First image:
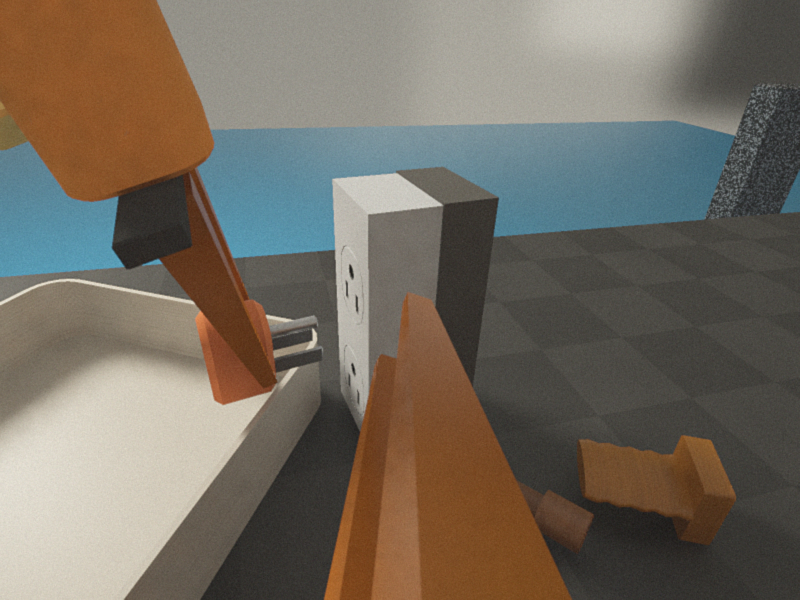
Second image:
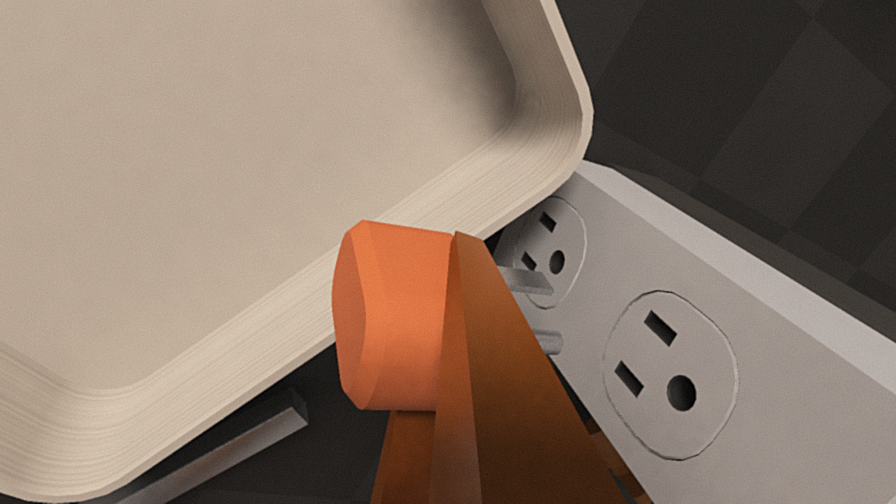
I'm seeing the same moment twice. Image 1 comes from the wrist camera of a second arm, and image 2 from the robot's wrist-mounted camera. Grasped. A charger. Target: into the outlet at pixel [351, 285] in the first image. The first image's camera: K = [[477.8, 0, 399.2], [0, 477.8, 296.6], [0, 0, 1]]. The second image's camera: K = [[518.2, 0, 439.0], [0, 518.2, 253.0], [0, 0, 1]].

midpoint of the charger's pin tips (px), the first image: (317, 333)
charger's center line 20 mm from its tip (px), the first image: (265, 345)
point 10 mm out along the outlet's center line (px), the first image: (326, 289)
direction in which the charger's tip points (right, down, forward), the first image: [0.90, -0.21, 0.39]
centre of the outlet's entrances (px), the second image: (660, 371)
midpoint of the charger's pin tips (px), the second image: (545, 323)
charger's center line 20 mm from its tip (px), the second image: (457, 315)
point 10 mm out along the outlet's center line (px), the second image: (620, 366)
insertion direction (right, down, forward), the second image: [0.90, 0.17, 0.40]
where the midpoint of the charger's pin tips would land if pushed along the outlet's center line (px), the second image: (604, 331)
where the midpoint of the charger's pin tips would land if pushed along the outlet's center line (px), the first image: (354, 325)

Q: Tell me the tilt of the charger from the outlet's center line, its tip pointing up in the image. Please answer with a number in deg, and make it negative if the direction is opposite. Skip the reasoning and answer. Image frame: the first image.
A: 2

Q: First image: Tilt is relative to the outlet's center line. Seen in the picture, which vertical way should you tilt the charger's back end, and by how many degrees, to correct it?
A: Up, 2°

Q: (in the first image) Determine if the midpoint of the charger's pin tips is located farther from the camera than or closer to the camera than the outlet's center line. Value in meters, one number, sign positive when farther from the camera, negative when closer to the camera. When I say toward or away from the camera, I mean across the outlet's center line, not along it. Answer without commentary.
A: 0.006

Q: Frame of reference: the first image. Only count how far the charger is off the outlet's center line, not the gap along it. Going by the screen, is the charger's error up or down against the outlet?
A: The error is down on the screen.

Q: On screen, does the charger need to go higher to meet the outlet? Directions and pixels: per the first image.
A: Yes

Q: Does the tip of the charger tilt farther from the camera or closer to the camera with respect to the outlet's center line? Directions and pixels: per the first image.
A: farther

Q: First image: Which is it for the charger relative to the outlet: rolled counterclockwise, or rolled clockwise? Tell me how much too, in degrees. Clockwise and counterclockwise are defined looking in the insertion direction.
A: 5° clockwise
